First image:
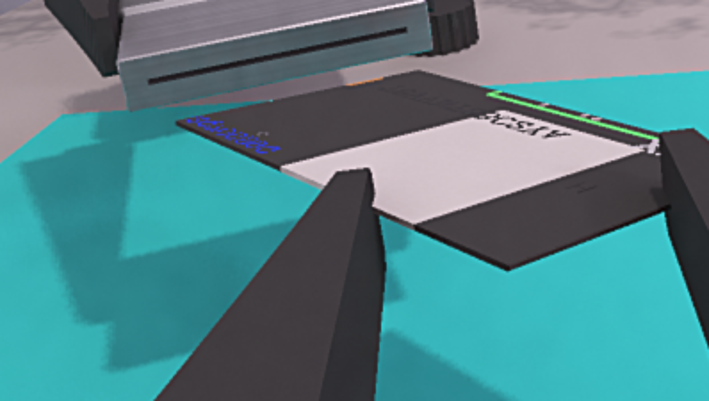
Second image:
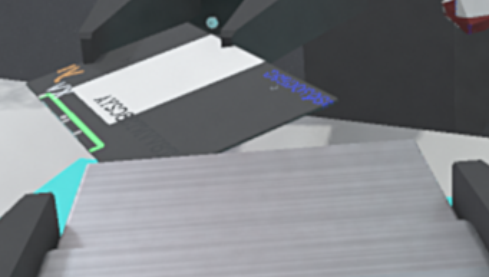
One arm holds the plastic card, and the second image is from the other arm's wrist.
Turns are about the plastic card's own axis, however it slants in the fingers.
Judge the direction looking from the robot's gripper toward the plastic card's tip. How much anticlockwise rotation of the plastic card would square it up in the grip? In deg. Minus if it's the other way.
8
